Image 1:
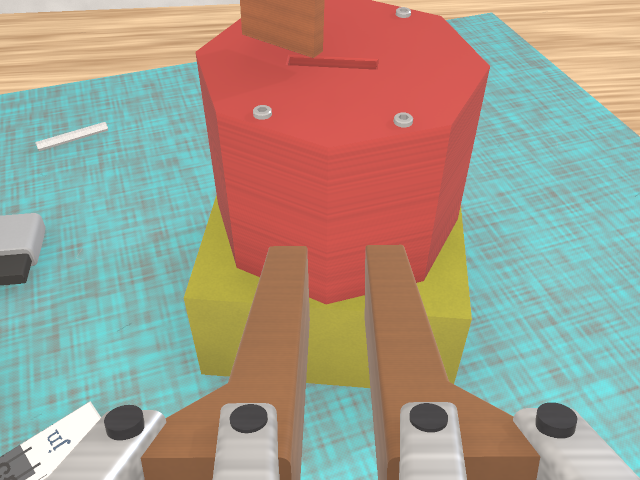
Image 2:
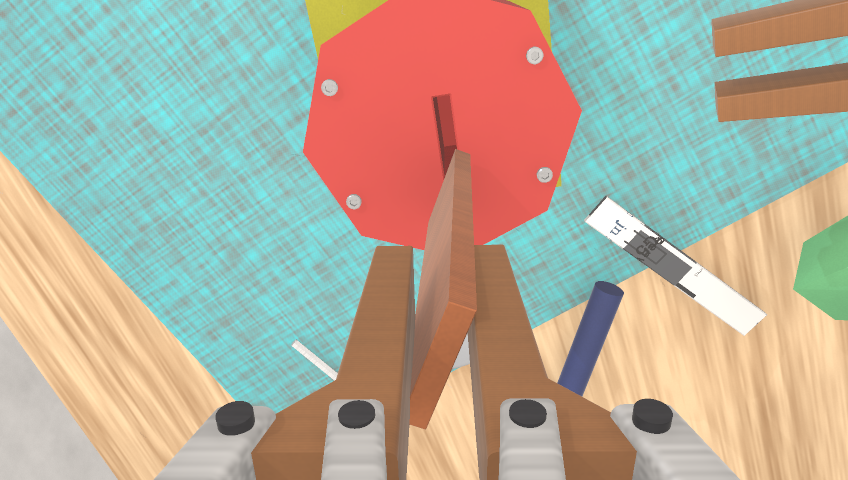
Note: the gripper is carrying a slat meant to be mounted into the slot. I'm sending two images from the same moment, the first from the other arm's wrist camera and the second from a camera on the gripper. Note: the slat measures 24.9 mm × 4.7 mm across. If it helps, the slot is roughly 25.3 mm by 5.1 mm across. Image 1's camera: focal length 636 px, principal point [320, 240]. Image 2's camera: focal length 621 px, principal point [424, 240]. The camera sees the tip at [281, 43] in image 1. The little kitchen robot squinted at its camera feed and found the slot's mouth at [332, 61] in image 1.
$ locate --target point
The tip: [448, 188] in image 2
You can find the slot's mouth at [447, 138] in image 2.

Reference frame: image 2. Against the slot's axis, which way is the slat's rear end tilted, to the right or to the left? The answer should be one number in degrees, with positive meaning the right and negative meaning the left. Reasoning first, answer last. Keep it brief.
Tip at [448, 188]
50 mm back along its center line: [444, 254]
If it were straight, that would be at [451, 257]
The difference has a component of 7.0 px to the left
At about 4.29 px/mm, that's 7.0 / 4.29 = 1.6 mm
Its rear end leans asin(1.6 / 50) = 2° that way, so its tip points to the right
Answer: -2

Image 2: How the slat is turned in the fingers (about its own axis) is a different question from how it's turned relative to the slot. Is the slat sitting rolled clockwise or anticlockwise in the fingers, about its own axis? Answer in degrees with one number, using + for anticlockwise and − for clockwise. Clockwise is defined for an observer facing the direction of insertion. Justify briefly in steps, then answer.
Across its tip, its midline runs from [441, 186] to [456, 191]
Square in the fingers, that would run from [441, 188] to [456, 188]
So it's rolled about 20° clockwise
Answer: -20

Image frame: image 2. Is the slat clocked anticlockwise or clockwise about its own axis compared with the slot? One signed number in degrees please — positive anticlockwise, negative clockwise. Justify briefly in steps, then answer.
Across its tip, its midline runs from [441, 186] to [456, 191]
Matched to the slot, that would run from [441, 189] to [456, 187]
So it's rolled about 28° clockwise
Answer: -28

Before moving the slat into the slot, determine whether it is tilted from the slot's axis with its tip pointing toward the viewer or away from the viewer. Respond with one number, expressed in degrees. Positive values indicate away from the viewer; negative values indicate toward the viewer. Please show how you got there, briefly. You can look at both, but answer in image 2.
If it were straight, the slat would be seen about 19° from end-on
It's seen about 18° from end-on
Its rear end leans 19 - 18 = 1° toward the viewer, so its tip points away from the viewer
Answer: 1

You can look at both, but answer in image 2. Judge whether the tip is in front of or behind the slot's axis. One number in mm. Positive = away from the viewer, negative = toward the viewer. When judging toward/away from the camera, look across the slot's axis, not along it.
14.8

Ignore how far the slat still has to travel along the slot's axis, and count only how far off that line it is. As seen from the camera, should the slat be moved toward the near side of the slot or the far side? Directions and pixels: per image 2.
near
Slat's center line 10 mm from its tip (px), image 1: [281, 9]
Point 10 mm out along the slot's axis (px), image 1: [332, 29]
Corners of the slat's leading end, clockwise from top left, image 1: [242, 34], [251, 28], [322, 52], [313, 58]
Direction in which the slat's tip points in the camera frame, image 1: [-0.02, 0.73, 0.69]
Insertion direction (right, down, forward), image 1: [0.00, 0.71, 0.71]
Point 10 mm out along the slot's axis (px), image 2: [447, 146]
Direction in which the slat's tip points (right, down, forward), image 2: [0.06, -0.38, 0.92]
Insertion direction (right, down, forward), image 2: [0.02, -0.40, 0.92]
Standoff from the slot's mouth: 4.2 mm
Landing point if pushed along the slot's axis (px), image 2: [448, 184]
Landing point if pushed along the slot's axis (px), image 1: [282, 56]

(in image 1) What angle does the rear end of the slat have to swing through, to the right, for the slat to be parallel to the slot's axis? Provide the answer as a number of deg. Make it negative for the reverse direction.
-1

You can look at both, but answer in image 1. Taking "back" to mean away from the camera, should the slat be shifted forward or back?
forward
